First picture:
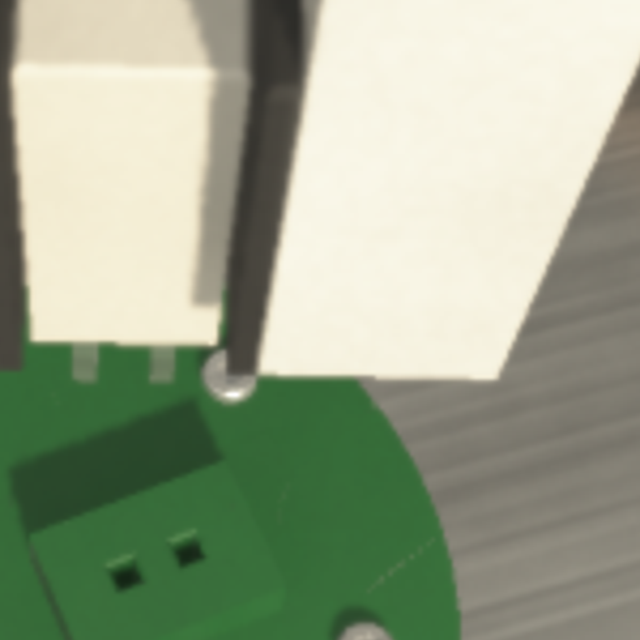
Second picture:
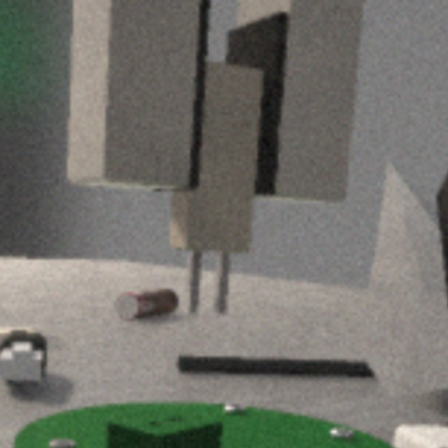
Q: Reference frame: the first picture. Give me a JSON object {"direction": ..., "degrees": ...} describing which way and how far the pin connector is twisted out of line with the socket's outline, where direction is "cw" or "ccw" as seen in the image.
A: {"direction": "cw", "degrees": 24}

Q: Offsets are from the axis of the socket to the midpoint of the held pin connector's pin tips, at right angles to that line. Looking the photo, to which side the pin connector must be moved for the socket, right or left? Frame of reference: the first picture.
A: Right

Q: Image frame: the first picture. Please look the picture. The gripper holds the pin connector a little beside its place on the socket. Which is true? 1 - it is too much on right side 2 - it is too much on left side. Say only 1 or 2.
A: 2

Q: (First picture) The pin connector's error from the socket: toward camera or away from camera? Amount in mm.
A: Away from camera, 6.2 mm.
